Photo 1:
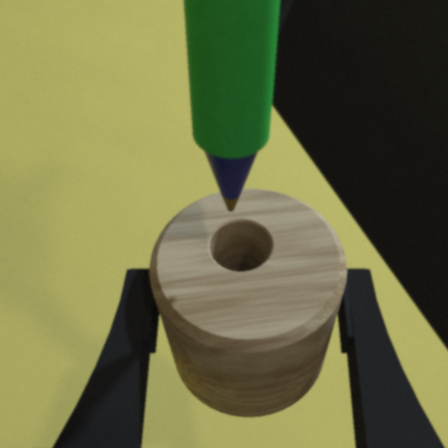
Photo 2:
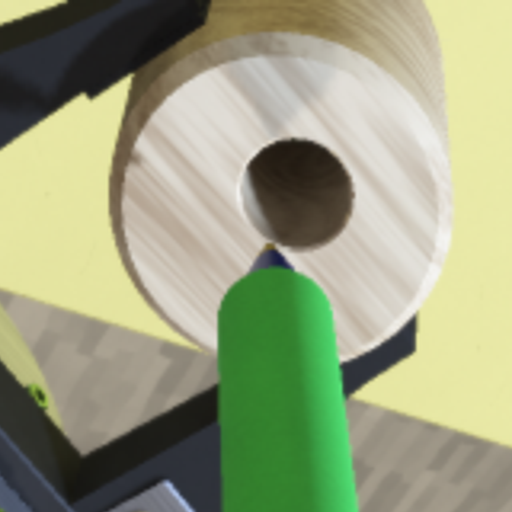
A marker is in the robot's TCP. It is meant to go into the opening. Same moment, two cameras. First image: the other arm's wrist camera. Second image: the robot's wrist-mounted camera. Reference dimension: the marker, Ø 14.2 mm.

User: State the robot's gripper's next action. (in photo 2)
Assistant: Swing the marker's back end 4 degrees left, pivoting on its leading end. Shift the marker 2.9 mm right. Then guide it straight in.
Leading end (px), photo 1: (230, 209)
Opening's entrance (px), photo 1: (240, 244)
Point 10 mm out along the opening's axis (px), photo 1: (239, 218)
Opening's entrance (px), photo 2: (295, 195)
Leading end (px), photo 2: (269, 248)
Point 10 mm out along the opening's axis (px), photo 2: (293, 229)
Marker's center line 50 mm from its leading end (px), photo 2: (285, 454)
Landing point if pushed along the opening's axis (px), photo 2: (274, 193)
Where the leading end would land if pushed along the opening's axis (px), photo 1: (233, 252)
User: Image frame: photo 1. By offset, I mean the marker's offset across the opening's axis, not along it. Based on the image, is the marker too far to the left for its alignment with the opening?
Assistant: Yes
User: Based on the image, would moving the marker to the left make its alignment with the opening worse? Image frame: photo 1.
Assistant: Yes
